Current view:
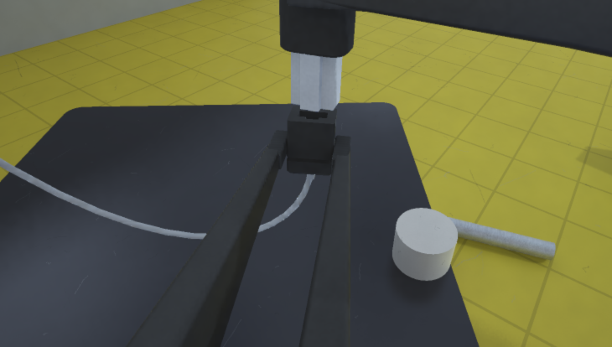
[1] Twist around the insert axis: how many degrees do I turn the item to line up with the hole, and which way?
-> 13°, counterclockwise
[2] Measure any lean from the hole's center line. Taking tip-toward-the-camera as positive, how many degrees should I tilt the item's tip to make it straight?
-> 6 degrees
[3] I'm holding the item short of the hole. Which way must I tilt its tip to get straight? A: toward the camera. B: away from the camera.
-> A
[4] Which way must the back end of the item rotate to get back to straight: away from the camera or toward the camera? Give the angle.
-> Away from the camera, 6°
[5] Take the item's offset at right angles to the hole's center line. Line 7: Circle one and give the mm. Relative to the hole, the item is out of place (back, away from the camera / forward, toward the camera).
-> Forward, toward the camera, 52.4 mm
